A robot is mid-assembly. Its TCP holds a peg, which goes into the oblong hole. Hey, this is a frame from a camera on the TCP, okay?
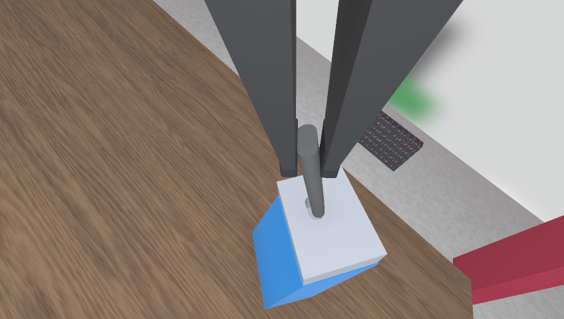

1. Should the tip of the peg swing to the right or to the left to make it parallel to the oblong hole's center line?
left
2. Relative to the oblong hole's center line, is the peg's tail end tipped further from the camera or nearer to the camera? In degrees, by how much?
nearer, 6°
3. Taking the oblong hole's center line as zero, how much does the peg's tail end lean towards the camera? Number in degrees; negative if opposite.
6
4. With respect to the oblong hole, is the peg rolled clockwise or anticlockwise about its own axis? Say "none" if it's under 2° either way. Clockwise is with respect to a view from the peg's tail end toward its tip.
clockwise
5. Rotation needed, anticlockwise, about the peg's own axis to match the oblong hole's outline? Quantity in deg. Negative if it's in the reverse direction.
18
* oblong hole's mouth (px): (313, 207)
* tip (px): (318, 205)
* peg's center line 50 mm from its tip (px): (313, 179)
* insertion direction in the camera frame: [0.05, 0.60, 0.80]
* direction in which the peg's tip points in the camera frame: [0.18, 0.53, 0.83]
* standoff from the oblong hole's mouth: 3.9 mm
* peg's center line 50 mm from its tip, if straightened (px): (322, 173)
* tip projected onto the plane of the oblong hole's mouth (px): (317, 207)
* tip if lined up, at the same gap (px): (314, 205)
